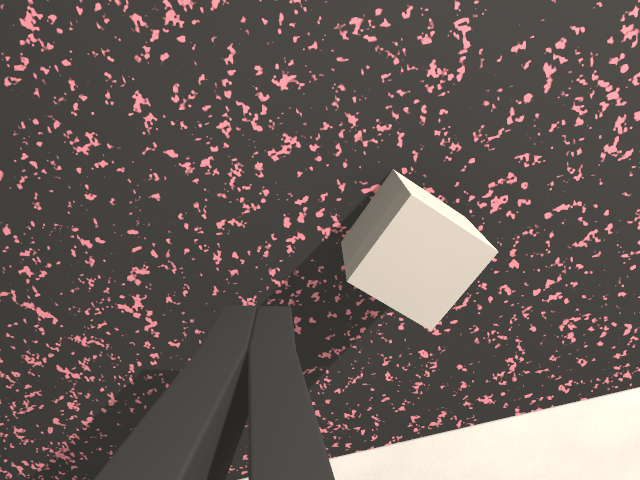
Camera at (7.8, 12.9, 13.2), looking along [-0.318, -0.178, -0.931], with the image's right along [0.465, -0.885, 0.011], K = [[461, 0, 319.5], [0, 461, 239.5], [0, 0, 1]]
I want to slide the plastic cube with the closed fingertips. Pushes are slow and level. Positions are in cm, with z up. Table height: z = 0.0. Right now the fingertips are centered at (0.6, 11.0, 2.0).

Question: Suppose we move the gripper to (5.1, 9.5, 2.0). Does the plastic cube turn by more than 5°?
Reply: Yes
